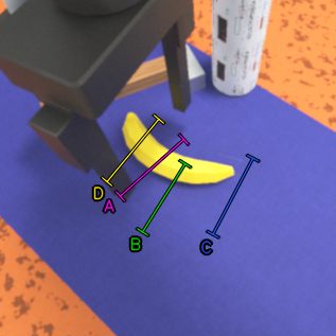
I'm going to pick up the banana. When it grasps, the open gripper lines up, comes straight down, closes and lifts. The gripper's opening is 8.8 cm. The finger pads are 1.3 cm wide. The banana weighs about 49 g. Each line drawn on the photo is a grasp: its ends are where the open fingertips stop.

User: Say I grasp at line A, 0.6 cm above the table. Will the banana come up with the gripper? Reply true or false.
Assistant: true
